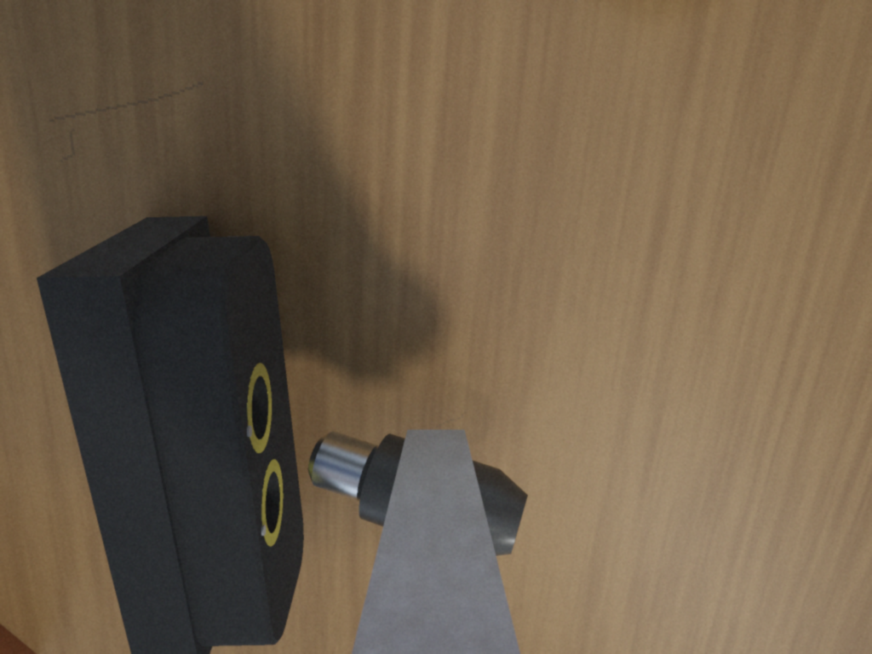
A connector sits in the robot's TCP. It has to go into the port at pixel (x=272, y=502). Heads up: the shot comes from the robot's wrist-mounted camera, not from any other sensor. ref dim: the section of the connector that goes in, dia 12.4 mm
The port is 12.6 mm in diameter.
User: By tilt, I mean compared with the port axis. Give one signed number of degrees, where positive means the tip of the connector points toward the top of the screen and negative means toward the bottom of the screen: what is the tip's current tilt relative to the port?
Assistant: 19
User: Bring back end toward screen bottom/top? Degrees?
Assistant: Toward screen top, 19°
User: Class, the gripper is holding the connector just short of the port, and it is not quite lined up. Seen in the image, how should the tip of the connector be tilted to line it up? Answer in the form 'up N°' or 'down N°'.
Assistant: down 19°
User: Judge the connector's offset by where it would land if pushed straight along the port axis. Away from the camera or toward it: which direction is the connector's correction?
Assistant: Toward the camera.
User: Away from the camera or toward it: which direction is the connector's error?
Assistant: Away from the camera.
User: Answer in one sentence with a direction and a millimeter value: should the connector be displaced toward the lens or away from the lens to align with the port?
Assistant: It should be displaced 3.0 mm toward the lens.
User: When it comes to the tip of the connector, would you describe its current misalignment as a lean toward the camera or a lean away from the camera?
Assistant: Away
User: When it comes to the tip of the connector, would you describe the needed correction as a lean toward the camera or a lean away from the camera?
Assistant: Toward
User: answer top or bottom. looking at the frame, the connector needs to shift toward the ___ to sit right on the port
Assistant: bottom
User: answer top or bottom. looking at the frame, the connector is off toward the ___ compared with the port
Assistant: top
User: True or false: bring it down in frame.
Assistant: True
